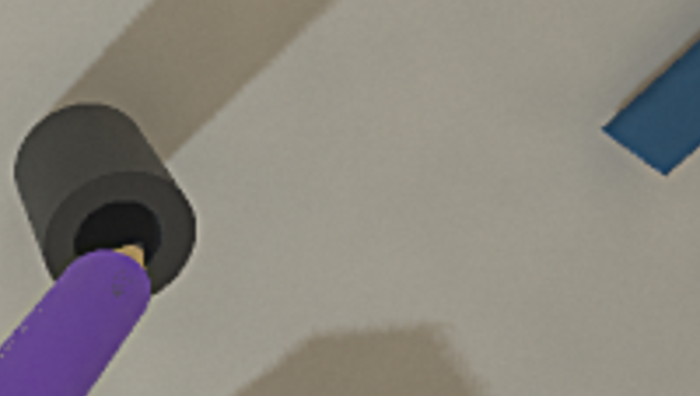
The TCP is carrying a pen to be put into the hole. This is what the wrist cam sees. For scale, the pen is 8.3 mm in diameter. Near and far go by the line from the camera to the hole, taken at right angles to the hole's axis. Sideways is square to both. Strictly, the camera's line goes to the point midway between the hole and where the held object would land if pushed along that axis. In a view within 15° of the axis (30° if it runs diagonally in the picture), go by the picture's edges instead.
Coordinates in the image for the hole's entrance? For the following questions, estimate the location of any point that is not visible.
(118, 240)
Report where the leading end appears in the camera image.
(139, 246)
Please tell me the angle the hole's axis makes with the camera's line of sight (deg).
20
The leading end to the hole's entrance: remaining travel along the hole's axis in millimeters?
10 mm
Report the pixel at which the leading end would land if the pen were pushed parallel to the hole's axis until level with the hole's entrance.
(123, 217)
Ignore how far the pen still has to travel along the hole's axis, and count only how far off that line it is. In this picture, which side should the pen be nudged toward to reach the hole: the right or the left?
It should be nudged toward the left.
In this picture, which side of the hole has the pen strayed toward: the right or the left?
It has strayed toward the right.
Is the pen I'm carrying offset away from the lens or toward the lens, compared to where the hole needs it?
It's offset toward the lens.
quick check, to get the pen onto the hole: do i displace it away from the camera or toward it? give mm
away from the camera, 2 mm
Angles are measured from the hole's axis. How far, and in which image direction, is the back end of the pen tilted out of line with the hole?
17° to the left
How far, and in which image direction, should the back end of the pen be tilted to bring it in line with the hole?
17° to the right
